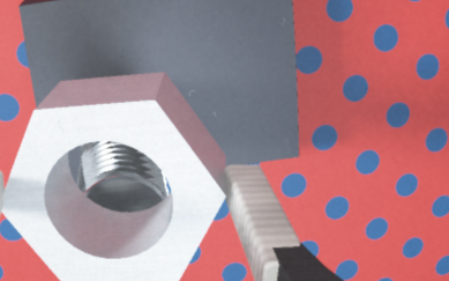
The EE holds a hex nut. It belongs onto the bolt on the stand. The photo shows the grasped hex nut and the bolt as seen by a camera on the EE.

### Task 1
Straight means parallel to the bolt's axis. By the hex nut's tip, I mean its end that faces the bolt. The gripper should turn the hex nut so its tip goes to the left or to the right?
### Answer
So the tip goes to the left.

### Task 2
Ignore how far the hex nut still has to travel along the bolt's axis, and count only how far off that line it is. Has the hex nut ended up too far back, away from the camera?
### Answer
No

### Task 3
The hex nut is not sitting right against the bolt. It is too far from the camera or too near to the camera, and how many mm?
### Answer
Too near to the camera, by 18 mm.
